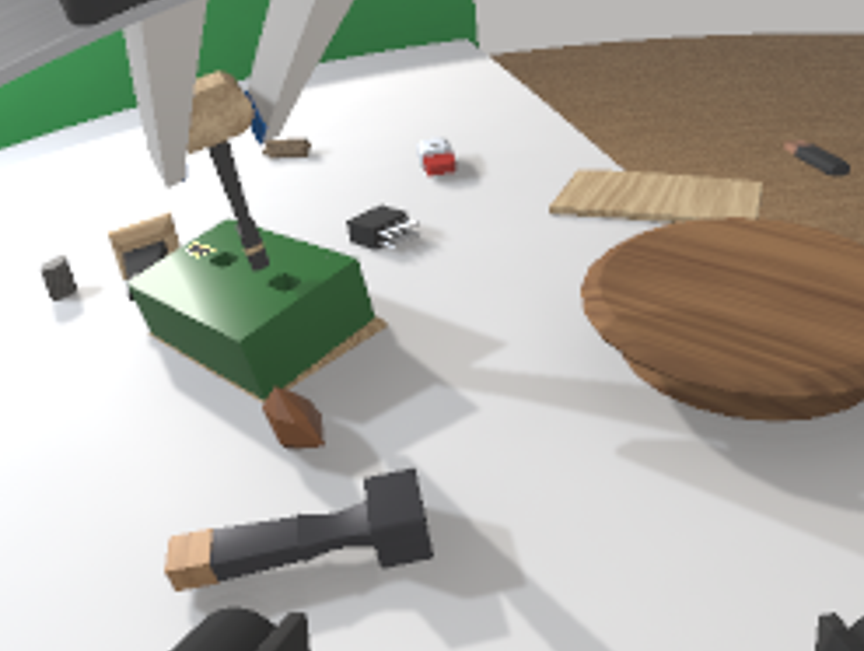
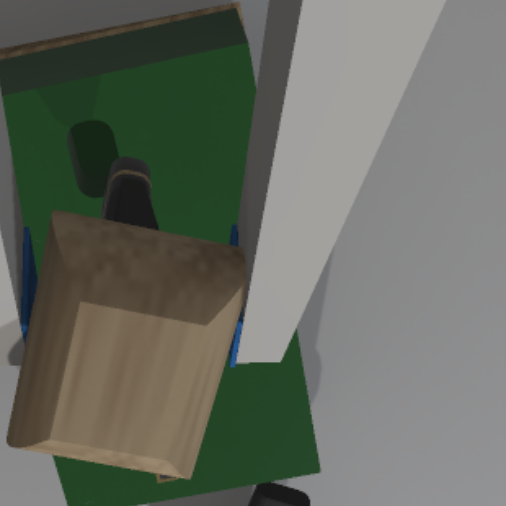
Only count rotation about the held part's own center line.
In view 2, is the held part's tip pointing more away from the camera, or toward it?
Away
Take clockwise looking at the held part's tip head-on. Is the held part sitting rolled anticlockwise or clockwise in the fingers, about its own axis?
Anticlockwise
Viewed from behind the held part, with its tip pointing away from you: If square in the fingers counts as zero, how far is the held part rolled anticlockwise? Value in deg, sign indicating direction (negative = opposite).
-13
